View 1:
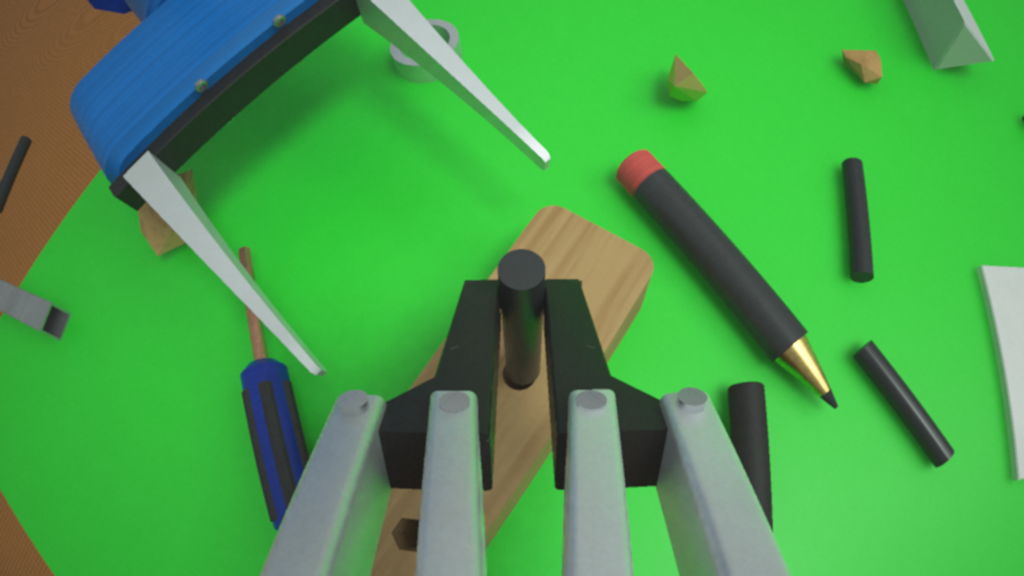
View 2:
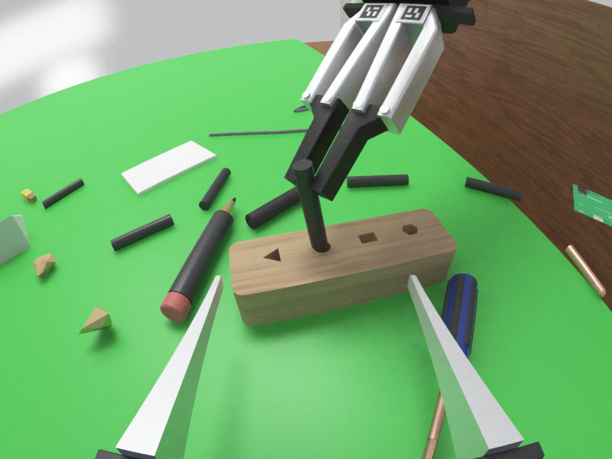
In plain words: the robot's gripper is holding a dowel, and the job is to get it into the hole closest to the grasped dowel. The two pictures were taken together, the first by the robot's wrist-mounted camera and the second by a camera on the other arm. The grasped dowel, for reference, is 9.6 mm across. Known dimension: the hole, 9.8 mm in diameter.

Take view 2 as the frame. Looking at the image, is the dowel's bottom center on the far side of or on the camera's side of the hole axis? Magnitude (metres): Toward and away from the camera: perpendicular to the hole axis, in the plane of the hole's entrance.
far side, 0.0002 m

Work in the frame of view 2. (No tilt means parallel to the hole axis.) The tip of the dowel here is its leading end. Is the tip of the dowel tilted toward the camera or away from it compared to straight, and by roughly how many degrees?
Away from the camera, 2.3°

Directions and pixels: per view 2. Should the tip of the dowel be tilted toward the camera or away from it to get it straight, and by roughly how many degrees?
Toward the camera, 2.3°

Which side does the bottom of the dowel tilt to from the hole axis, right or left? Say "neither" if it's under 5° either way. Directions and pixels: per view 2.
right

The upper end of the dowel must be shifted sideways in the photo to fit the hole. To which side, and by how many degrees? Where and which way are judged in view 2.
Right, 7.3°
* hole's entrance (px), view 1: (519, 373)
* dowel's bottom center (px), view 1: (523, 368)
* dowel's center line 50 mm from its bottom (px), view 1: (521, 276)
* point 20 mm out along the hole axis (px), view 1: (513, 353)
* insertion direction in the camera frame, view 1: [0.07, 0.38, 0.92]
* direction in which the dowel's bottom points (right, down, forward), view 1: [0.01, 0.48, 0.88]
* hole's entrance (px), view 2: (322, 246)
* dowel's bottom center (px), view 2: (319, 243)
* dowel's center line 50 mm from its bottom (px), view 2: (303, 169)
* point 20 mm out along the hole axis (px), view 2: (321, 219)
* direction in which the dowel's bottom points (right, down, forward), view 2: [0.18, 0.72, 0.67]
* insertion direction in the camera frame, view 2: [0.05, 0.76, 0.65]
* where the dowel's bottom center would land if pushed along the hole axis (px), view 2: (319, 246)
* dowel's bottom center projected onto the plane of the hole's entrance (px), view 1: (523, 370)
